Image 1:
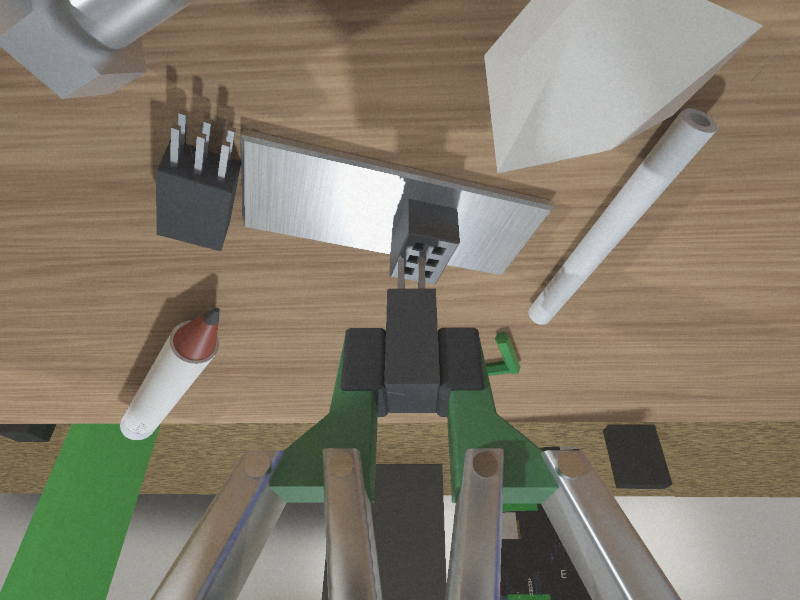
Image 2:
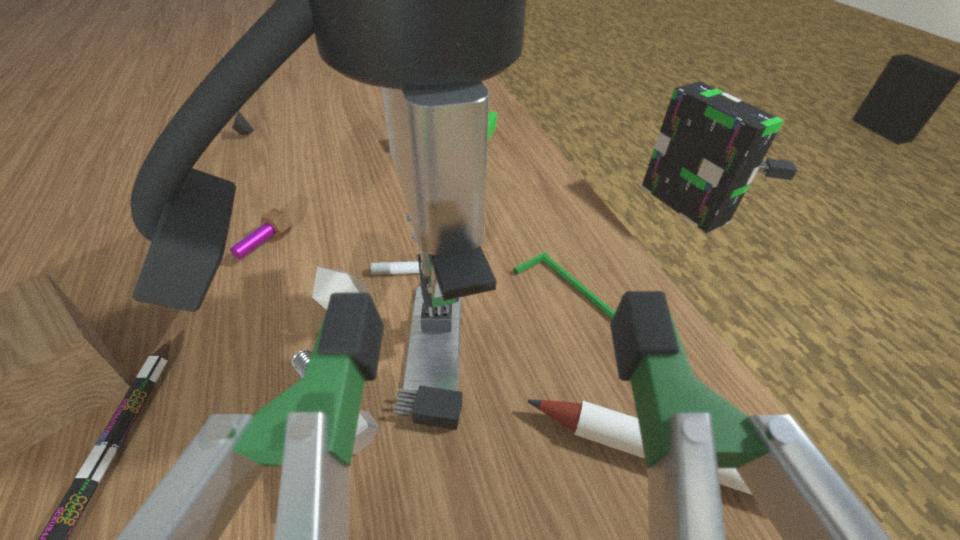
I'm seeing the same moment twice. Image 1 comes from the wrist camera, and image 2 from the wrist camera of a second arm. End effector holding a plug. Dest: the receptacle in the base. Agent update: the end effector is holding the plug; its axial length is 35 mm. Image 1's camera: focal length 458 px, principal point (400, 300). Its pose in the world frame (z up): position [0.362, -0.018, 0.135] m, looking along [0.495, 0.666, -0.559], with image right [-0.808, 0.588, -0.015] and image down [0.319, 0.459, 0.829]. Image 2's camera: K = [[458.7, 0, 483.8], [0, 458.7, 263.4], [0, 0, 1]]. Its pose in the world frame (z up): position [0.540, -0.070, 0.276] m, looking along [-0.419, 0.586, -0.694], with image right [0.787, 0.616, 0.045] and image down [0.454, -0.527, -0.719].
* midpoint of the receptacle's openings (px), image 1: (422, 261)
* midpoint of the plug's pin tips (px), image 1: (411, 272)
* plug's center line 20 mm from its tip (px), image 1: (411, 339)
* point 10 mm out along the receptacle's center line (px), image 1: (423, 292)
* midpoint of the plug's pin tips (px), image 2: (438, 310)
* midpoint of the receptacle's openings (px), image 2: (436, 310)
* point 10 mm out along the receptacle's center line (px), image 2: (436, 299)
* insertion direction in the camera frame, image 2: [-0.04, 0.72, 0.69]
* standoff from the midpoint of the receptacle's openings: 3.4 mm
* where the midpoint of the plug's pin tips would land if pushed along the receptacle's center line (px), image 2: (438, 314)
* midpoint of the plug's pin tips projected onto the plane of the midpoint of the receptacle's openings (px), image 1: (411, 262)
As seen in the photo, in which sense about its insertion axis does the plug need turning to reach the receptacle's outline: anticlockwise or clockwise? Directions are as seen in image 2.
clockwise
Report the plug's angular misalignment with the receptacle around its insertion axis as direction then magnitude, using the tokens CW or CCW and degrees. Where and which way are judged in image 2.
CCW 17
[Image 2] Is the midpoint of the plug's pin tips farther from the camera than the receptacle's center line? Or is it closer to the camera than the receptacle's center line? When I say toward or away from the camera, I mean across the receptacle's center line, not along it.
closer
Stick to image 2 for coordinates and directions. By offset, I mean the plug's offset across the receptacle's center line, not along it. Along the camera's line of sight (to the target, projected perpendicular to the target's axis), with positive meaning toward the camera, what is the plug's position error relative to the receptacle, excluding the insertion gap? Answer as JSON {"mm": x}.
{"mm": 2.9}
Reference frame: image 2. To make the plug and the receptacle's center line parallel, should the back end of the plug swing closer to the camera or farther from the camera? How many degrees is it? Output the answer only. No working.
0°
